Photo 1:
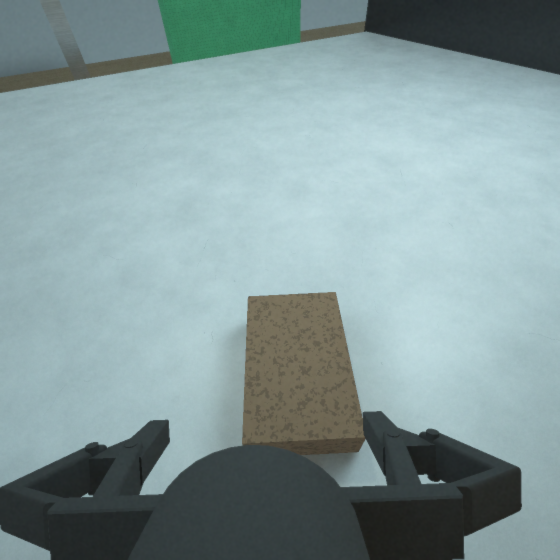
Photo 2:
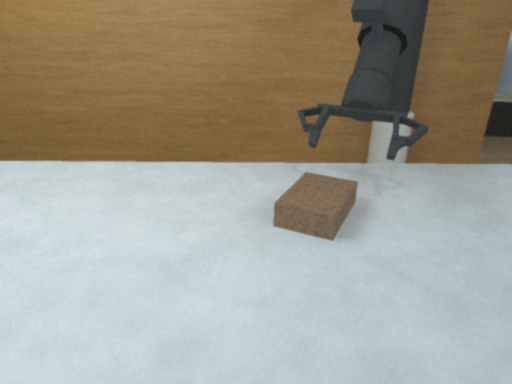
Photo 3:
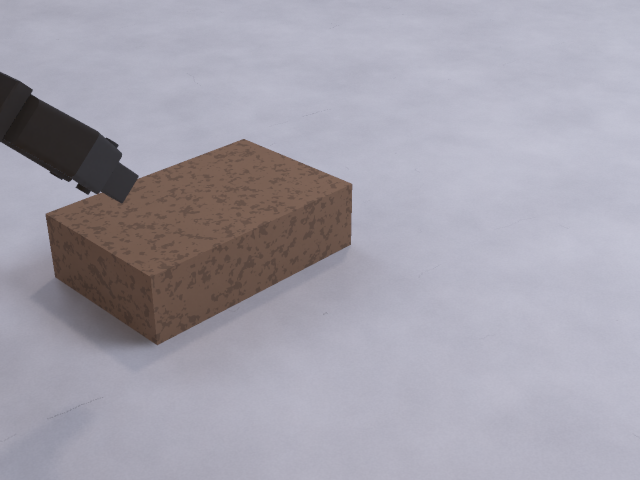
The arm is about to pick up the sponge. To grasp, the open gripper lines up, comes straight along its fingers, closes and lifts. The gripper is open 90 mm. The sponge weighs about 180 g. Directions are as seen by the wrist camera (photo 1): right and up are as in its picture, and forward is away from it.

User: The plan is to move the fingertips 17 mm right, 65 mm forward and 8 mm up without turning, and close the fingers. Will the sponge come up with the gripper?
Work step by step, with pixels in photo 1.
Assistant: Open fingertips: (228, 372) and (362, 367)
Their height above the table: 24 mm
Way in: clear.
The fingers overlap it by 14 mm from their tips.
Width at the pads: 69 mm
Once gripped, the pads press on it head-on.
Weight: about 180 g
Center of mass: (296, 365)
The pads can hold that.
Answer: Yes.

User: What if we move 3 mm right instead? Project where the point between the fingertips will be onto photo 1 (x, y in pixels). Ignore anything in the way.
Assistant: (272, 428)

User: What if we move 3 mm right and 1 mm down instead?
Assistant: (272, 428)

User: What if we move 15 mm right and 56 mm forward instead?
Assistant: (293, 386)

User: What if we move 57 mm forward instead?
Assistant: (270, 385)
